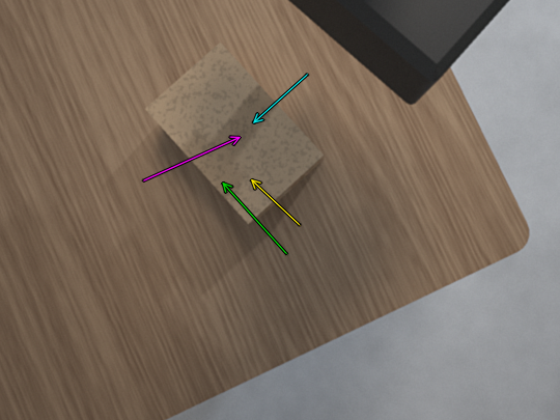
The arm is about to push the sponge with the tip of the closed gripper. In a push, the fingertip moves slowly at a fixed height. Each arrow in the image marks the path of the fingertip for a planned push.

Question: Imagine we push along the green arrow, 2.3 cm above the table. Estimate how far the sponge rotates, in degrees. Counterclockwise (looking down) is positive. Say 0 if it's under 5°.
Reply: -18
